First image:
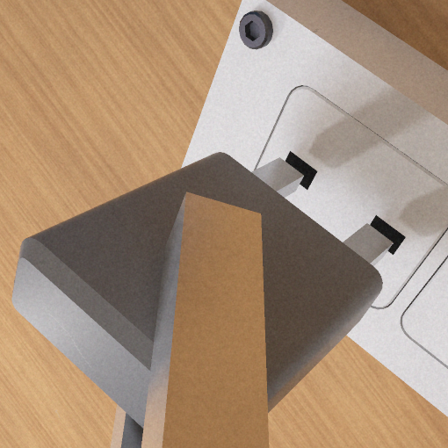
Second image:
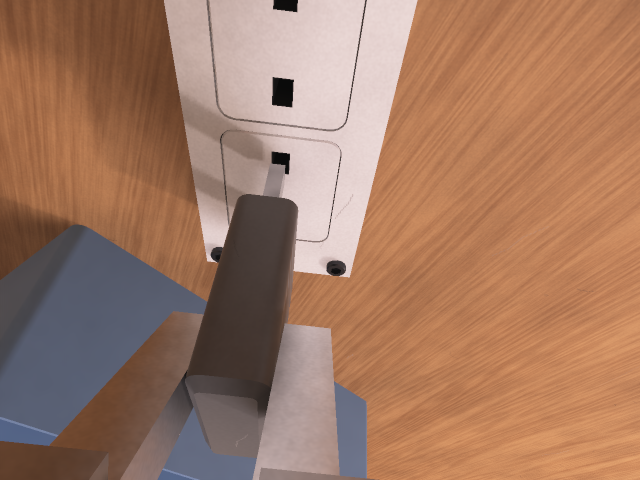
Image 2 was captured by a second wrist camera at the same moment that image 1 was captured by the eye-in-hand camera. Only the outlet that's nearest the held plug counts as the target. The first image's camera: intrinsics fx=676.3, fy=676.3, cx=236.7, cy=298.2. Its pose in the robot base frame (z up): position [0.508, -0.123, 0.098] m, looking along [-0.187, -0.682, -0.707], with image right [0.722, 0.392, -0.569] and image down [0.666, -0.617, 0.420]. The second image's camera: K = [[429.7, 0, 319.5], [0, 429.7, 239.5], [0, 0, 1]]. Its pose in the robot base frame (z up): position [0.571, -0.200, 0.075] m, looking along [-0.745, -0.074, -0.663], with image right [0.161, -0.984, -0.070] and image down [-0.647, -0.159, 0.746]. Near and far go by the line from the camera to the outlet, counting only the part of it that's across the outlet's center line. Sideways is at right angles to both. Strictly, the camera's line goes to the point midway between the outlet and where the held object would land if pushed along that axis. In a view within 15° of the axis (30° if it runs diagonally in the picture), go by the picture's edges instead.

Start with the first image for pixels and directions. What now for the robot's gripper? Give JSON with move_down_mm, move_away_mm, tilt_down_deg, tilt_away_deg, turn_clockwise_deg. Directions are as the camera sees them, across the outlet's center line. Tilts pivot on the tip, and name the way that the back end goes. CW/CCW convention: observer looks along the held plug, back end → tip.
{"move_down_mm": 0.4, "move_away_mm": 0.1, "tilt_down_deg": 0, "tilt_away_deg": 0, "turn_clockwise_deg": 0}
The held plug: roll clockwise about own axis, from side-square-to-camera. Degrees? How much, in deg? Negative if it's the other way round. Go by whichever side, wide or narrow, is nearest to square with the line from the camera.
-22
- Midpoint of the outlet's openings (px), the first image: [340, 202]
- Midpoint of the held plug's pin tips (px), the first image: [331, 205]
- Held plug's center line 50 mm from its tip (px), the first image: [169, 317]
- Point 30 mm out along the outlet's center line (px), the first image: [259, 258]
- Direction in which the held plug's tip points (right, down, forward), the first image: [0.57, -0.42, 0.71]
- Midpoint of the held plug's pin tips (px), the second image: [277, 202]
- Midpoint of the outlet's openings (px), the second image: [279, 192]
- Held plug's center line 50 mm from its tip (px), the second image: [244, 365]
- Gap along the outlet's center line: 3.5 mm
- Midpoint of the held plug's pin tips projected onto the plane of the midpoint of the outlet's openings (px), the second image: [278, 193]
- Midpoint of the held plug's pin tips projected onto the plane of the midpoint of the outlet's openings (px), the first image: [340, 200]
